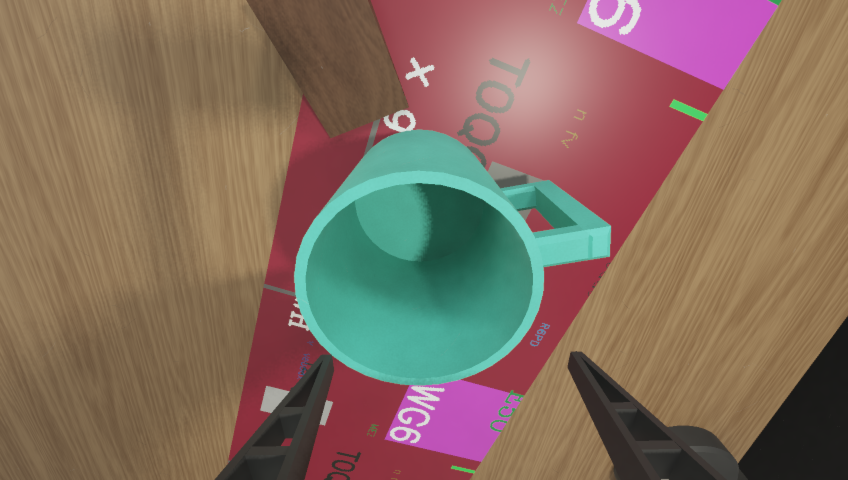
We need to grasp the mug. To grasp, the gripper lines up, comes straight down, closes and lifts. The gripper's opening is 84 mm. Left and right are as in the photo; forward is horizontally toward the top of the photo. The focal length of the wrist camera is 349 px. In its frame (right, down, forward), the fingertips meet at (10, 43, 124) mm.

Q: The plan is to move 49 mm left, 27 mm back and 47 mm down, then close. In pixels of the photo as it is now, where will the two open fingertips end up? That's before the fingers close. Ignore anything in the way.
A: (263, 337) and (429, 334)

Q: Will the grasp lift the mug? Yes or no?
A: No

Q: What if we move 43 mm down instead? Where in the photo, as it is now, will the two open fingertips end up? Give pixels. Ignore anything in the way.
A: (353, 296) and (533, 293)

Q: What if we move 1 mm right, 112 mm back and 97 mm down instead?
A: (379, 384) and (493, 382)
